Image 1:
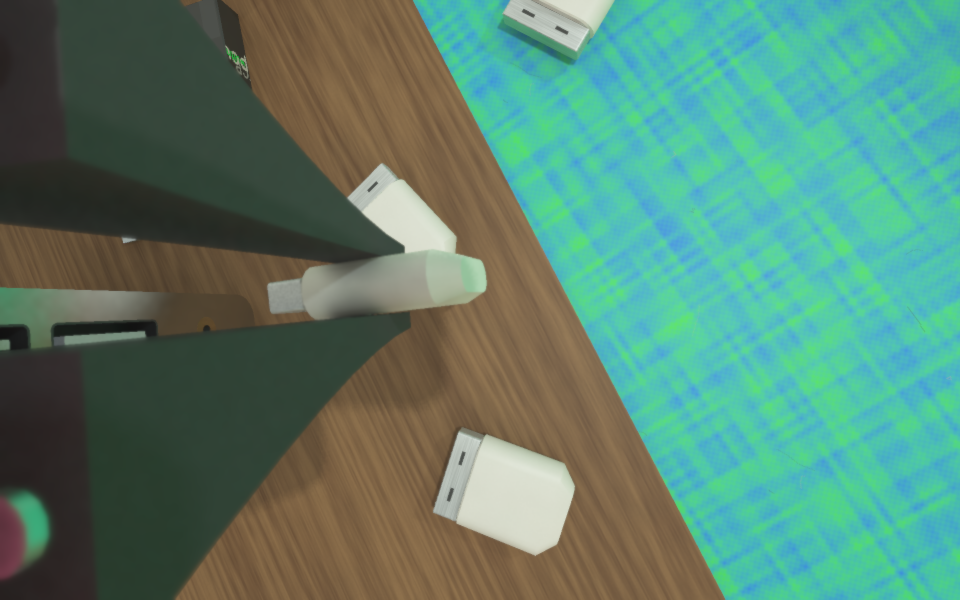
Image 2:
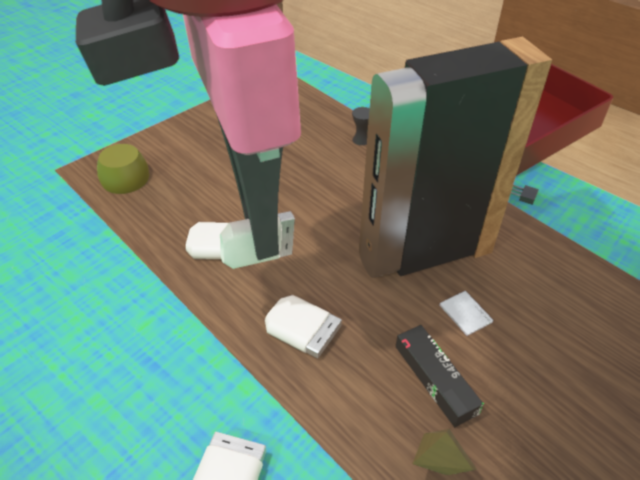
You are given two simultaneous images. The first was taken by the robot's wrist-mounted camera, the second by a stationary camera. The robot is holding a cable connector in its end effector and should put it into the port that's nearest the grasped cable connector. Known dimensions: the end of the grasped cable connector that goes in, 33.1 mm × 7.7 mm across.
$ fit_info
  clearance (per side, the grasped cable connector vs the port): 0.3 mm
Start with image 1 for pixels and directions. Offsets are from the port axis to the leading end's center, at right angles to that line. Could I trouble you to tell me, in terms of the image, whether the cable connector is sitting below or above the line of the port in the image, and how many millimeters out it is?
Above, 5.8 mm
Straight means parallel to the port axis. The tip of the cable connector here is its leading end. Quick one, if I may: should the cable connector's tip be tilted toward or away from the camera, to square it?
Toward
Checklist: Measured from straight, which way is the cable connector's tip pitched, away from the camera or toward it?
The tip is pitched 5.0° away from the camera.
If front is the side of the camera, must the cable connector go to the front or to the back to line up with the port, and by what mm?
To the front, 0.9 mm.
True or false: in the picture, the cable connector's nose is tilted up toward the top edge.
False
